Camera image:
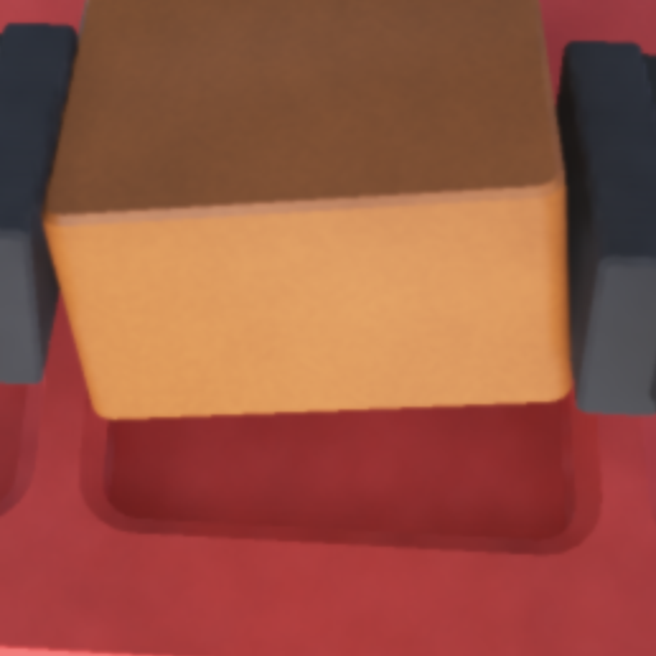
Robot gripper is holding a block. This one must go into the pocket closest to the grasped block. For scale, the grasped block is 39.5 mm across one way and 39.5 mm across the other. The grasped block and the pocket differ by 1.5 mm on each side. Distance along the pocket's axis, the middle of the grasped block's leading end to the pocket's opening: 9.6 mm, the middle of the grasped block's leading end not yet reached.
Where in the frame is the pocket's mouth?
(340, 301)

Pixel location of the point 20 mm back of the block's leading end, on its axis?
(305, 73)

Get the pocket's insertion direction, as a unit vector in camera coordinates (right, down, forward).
[0.07, 0.57, 0.82]

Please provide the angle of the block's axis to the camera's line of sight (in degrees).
47°

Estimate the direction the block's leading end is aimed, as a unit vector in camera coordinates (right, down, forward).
[0.16, 0.80, 0.58]

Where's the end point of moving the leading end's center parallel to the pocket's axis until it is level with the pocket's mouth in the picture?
(328, 293)

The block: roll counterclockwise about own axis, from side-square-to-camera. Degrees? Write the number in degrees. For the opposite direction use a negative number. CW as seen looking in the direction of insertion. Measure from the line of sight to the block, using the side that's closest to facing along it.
-6

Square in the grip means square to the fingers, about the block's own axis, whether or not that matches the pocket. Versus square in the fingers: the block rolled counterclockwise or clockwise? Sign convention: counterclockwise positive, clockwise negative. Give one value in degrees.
0

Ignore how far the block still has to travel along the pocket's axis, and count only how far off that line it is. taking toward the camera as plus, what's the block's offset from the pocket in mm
-1 mm

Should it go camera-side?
Yes.

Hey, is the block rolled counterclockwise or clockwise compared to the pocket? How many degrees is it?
counterclockwise, 1°

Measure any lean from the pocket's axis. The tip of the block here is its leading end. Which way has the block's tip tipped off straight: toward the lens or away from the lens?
Toward the lens, by 19°.
